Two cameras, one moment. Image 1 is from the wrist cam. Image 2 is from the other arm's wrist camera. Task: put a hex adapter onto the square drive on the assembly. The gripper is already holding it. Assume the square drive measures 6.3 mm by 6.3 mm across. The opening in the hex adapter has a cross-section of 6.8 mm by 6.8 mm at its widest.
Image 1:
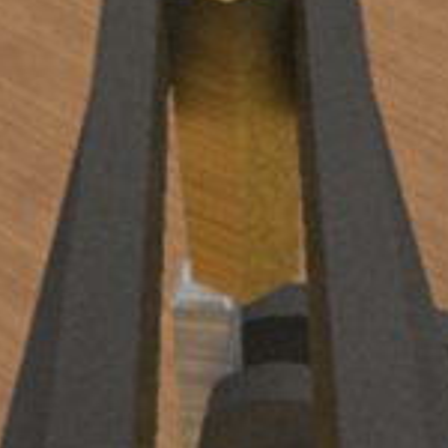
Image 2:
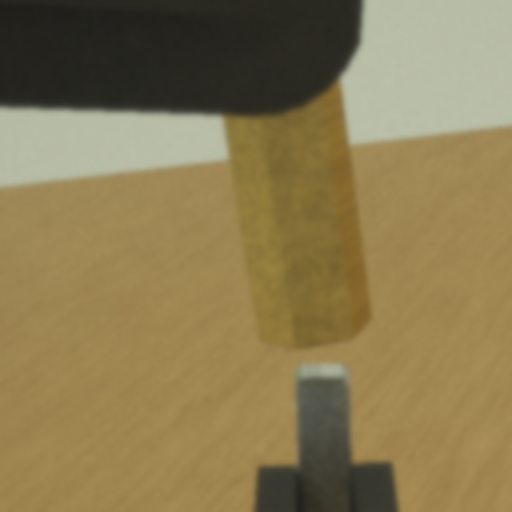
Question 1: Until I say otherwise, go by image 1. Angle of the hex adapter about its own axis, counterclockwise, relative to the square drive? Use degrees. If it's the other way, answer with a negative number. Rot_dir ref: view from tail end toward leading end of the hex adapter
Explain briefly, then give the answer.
Across its leading end, its midline runs from (194, 229) to (296, 274)
Matched to the square drive, that would run from (187, 246) to (302, 257)
So it's rolled about 20° clockwise
=> -20
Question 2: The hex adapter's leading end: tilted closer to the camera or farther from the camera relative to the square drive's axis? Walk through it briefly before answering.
Leading end at (245, 251)
30 mm back along its center line: (233, 64)
If it were straight, that would be at (238, 38)
The difference has a component of 25.0 px closer to the camera
At about 7.65 px/mm, that's 25.0 / 7.65 = 3.3 mm
Its tail end leans asin(3.3 / 30) = 6° that way, so its leading end points farther from the camera
=> farther
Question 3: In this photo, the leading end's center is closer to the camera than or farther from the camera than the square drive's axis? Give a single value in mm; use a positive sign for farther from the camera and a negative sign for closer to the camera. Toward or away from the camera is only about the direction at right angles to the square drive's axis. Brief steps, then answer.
Image 1: leading end at (245, 251), square drive at (204, 280)
Image 2: leading end at (316, 332), square drive at (322, 370)
Let g be the gap along the axis, d the offset away from image 1's camera, and s the offset to the right in image 1
s ≈ 4.3 mm
In image 1 it looks 2.6 mm out along the axis: 0.62 g + 0.78 d - 0.02 s = 2.6
In image 2 it looks 4.2 mm out along the axis: 0.95 g + 0.06 d - 0.31 s = 4.2
Solving: g = 5.9 mm, d = -1.2 mm
=> -1.2
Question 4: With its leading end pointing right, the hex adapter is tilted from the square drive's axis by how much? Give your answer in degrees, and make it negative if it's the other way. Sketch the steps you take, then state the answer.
Leading end at (245, 251)
30 mm back along its center line: (233, 64)
If it were straight, that would be at (238, 38)
The difference has a component of 6.2 px left
At about 10.99 px/mm, that's 6.2 / 10.99 = 0.6 mm
Its tail end leans asin(0.6 / 30) = 1° that way, so its leading end points right
=> 1
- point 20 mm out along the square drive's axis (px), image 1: (197, 149)
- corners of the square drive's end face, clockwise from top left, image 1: (184, 258), (233, 263), (225, 303), (175, 298)
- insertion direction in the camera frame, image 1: [-0.01, 0.81, 0.59]
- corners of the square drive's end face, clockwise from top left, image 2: (299, 363), (344, 362), (345, 376), (299, 378)
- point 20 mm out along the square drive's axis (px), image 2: (316, 197)
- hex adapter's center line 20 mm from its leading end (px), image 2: (289, 150)
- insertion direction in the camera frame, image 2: [0.01, 0.94, 0.34]
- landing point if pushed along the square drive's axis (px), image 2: (318, 382)
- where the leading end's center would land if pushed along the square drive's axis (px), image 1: (246, 288)
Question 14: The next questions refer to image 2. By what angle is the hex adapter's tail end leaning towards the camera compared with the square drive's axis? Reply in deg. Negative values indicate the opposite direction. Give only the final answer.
0
